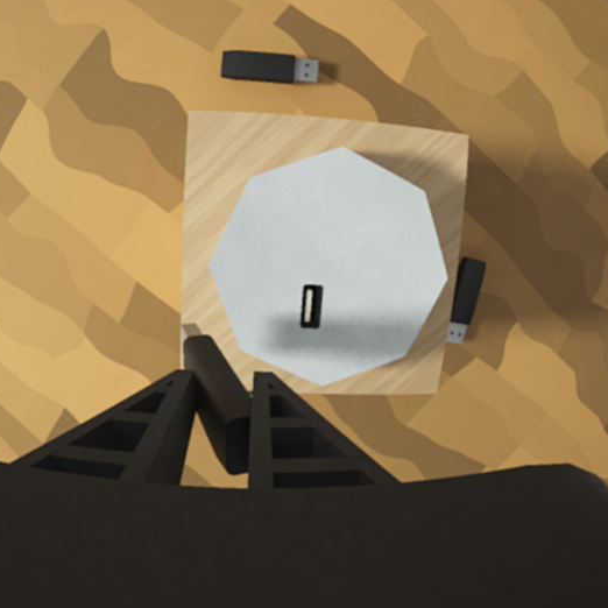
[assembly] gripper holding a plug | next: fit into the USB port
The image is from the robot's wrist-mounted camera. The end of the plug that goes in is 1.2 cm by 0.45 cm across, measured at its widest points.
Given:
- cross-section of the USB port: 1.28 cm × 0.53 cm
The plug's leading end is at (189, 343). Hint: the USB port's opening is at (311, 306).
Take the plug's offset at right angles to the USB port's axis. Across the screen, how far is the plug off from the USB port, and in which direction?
34 mm to the left
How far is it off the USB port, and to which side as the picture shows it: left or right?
34 mm to the left
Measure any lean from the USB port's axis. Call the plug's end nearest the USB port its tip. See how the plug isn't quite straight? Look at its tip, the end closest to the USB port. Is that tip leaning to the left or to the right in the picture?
Left
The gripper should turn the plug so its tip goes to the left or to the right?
So the tip goes to the right.
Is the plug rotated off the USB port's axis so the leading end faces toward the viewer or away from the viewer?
toward
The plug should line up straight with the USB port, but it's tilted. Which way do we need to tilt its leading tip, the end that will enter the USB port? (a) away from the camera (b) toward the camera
a
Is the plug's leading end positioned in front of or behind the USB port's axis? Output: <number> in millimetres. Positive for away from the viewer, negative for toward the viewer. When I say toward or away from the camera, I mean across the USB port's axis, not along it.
10
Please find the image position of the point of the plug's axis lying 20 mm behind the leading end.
(206, 376)
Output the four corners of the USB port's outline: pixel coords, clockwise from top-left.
(304, 285), (322, 286), (318, 327), (301, 326)
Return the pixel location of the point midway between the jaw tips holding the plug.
(224, 392)
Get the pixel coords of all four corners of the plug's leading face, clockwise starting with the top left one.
(180, 323), (196, 322), (197, 361), (182, 363)
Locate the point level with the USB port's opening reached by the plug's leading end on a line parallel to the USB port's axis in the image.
(194, 330)
